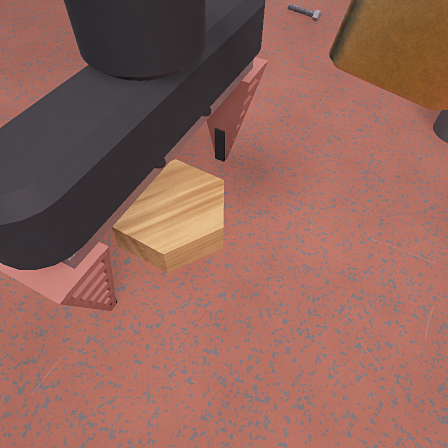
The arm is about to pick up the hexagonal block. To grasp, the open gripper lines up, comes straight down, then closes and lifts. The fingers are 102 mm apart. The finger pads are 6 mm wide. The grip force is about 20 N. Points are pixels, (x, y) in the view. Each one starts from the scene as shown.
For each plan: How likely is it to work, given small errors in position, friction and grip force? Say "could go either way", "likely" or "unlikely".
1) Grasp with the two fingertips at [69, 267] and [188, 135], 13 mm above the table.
could go either way
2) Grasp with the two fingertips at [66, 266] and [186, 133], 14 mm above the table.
unlikely
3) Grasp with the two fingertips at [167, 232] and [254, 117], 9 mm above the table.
unlikely
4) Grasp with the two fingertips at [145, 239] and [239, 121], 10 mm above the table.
unlikely
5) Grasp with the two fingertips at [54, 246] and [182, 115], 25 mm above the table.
unlikely
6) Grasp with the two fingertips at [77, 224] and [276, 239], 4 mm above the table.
likely
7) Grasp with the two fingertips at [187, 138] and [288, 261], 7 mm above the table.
unlikely
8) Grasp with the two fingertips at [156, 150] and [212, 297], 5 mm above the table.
likely
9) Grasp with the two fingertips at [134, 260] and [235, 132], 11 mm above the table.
likely
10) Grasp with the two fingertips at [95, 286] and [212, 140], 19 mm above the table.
unlikely
